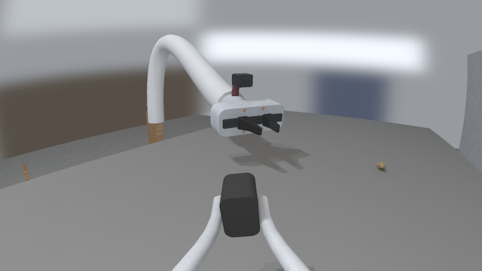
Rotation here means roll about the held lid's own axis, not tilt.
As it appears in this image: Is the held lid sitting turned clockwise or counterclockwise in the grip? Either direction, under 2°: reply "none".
counterclockwise
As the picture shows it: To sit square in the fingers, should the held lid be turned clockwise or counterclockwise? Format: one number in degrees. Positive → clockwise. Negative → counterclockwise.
6
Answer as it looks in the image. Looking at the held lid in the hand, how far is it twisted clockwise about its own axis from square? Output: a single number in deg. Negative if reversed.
-6
